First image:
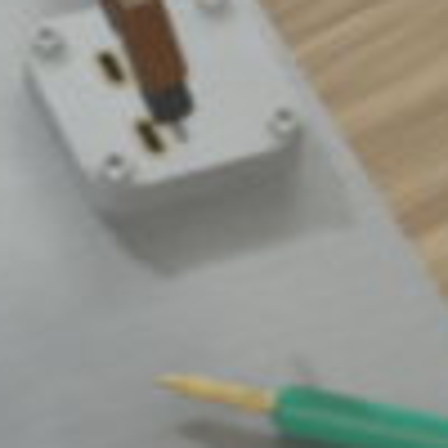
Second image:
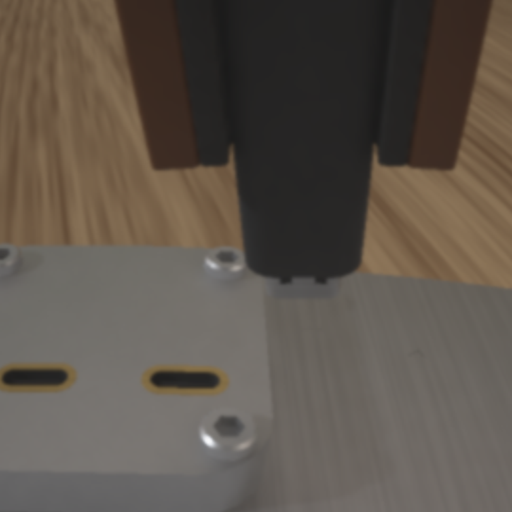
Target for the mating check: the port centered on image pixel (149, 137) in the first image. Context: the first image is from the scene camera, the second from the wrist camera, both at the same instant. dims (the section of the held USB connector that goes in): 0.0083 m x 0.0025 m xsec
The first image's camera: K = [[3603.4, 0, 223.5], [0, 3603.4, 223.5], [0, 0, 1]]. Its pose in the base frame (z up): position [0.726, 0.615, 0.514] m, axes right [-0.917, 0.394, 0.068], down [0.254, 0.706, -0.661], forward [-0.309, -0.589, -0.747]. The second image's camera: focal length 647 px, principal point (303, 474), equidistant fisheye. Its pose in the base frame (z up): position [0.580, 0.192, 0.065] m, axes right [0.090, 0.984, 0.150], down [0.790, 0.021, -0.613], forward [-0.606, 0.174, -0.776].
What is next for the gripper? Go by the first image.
Swing the held USB connector's tail end 18.1° right and 2.2° closer to the camera, pivoting on its tip. Turn it 4.0° counterclockwise, as seen from its tail end. Shift the held USB connector 5 mm left and 12 mm farther from the camera. Then push it straight in.
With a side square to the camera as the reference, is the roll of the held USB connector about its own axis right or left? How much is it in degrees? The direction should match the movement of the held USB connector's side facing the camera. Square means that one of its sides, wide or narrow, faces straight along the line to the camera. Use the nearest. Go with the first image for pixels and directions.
Hard to tell from this view: somewhere between 16.0° left and 17.0° right. A closer look or another angle would help.
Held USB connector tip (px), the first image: (178, 130)
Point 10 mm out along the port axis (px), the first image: (152, 101)
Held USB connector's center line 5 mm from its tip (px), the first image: (171, 111)
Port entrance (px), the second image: (185, 380)
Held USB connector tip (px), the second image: (303, 290)
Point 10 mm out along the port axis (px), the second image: (187, 317)
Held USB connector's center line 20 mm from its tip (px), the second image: (303, 152)
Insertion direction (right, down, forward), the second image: [-0.15, 0.61, 0.78]
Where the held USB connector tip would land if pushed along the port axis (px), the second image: (285, 385)
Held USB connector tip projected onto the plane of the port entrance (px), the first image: (173, 184)
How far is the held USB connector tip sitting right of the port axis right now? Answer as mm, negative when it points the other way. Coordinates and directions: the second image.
13
